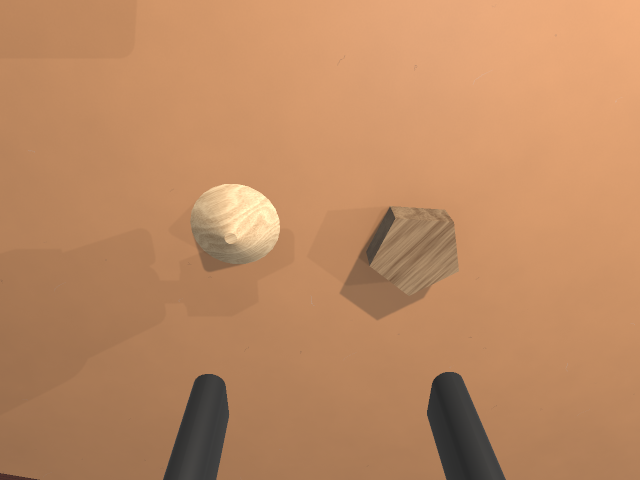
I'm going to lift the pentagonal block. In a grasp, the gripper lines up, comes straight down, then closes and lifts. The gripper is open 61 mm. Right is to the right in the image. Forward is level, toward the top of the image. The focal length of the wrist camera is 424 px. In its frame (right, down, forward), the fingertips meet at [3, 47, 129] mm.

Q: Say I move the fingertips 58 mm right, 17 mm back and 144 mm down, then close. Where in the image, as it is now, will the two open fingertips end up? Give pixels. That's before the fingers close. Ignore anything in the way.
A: [363, 233] and [460, 233]

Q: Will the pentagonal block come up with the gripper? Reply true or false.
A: true
